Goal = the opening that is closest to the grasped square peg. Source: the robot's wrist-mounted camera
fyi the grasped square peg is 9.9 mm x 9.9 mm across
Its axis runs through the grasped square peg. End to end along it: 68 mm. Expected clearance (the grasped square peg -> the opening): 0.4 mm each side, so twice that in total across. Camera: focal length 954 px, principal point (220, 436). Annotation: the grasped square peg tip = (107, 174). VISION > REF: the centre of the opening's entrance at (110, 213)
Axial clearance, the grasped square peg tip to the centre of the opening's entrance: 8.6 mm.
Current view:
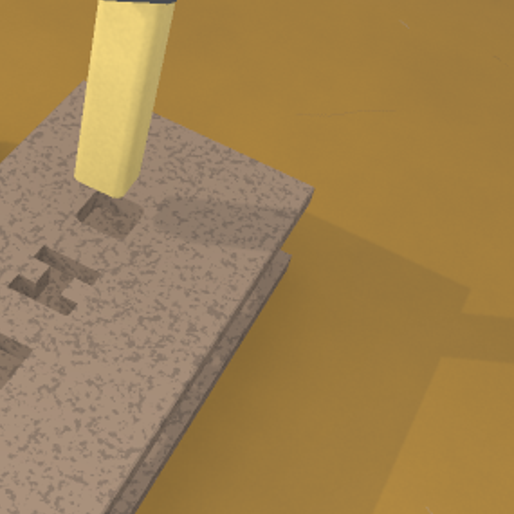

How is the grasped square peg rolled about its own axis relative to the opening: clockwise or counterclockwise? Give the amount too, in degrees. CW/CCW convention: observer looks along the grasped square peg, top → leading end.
Counterclockwise, 3°

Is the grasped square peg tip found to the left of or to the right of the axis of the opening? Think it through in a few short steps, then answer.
Leading end at (107, 174), opening at (110, 213)
Gap along the axis ≈ 8.6 mm
Pushed straight in, it lands at (103, 209)
Its miss has a component of 7.7 px left
Scale that way ≈ 5.3 px/mm
Offset = 7.7 / 5.3 = 1.5 mm
Answer: Left

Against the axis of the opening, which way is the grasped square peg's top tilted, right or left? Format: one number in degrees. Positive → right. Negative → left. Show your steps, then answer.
Leading end at (107, 174)
30 mm back along its center line: (133, 26)
If it were straight, that would be at (122, 28)
The difference has a component of 10.5 px right
At about 6.4 px/mm, that's 10.5 / 6.4 = 1.6 mm
Its top leans asin(1.6 / 30) = 3° that way, so its leading end points left
Answer: 3

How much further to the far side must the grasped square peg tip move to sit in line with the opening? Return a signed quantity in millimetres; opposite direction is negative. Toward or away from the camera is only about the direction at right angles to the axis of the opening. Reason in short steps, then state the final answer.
Leading end at (107, 174), opening at (110, 213)
Gap along the axis ≈ 8.6 mm
Pushed straight in, it lands at (103, 209)
Its miss has a component of 3.2 px to the far side
Scale that way ≈ 3.7 px/mm
Offset = 3.2 / 3.7 = 0.9 mm
Answer: -0.9

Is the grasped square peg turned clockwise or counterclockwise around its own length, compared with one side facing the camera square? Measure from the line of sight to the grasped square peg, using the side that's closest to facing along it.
Clockwise

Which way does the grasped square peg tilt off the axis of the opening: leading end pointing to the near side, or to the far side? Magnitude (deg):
Near side, 2°

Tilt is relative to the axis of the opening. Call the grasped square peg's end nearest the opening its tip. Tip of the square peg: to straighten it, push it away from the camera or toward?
Away

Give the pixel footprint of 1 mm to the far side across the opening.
3.7

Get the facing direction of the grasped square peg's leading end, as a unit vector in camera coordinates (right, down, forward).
[-0.23, 0.56, 0.79]

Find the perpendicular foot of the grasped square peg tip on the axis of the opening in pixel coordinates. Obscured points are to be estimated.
(114, 178)

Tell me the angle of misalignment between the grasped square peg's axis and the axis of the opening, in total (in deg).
4°
